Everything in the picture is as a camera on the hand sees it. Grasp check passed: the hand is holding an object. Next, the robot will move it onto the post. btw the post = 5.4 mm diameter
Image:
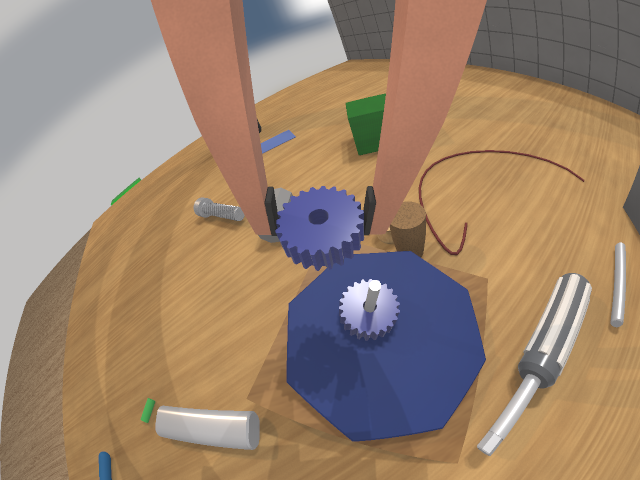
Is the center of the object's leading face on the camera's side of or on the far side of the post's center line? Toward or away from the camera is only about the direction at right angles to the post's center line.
Far side
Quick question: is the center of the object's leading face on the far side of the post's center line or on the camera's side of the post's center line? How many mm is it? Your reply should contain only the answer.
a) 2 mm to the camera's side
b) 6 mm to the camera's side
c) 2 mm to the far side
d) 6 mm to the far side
d
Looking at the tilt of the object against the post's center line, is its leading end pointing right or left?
Right
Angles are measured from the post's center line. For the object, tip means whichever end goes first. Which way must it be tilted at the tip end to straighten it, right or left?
left
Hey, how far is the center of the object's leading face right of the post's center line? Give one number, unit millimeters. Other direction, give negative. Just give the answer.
-23
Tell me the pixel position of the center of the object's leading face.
(322, 234)
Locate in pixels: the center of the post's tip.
(375, 285)
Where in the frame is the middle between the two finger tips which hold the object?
(320, 228)
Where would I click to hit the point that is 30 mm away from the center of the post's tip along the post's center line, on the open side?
(384, 245)
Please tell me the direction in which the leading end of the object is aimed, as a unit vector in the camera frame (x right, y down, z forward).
[0.15, 0.59, 0.79]
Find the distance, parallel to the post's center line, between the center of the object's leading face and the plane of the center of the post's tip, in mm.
26 mm
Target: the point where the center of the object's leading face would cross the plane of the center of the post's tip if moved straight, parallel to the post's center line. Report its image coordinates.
(325, 270)
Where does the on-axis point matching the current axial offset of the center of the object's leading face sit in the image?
(383, 251)
